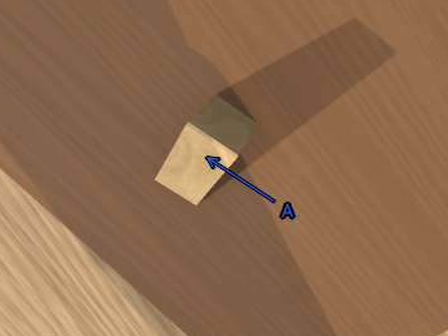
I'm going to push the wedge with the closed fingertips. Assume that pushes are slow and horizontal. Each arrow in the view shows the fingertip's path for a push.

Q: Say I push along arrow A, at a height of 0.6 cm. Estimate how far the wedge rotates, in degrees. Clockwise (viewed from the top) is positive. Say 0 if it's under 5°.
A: 35
